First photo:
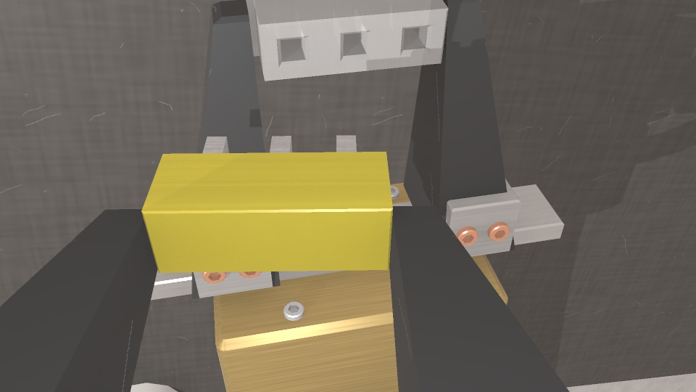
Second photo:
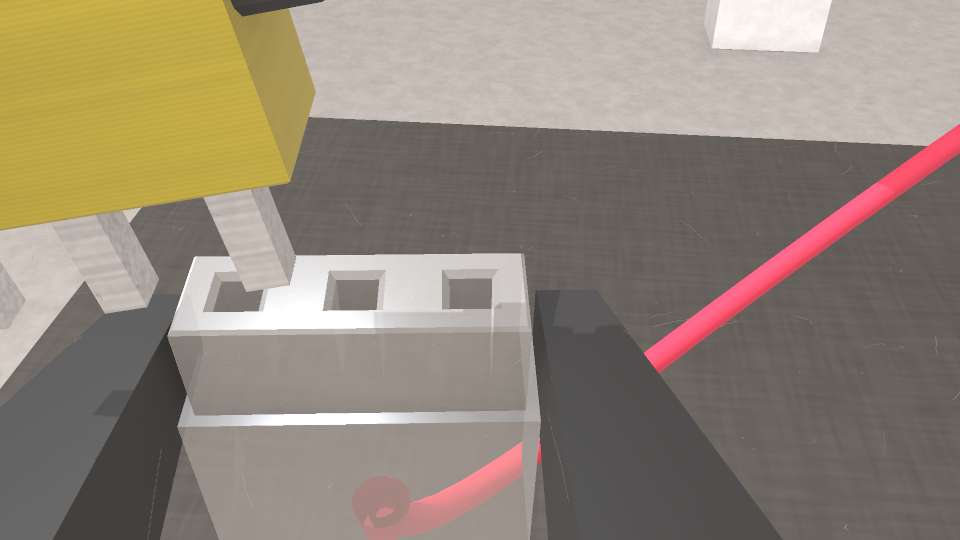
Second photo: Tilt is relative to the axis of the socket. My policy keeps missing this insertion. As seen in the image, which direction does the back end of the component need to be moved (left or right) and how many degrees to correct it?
Right, 8.8 degrees
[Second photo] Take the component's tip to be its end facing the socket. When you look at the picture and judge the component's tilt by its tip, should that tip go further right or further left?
The tip should go further left.
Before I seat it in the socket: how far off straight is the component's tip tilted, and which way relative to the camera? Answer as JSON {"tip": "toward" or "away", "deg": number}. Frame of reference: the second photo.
{"tip": "toward", "deg": 6.8}
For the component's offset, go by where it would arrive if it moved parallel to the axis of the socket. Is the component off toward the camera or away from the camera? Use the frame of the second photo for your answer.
toward the camera
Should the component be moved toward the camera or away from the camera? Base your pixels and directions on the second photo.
away from the camera
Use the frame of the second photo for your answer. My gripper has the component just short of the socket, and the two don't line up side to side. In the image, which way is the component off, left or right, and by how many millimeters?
Left, 19.4 mm
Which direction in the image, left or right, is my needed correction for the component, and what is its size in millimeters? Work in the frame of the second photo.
Right, 19.4 mm
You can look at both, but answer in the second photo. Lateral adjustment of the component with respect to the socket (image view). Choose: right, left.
Right
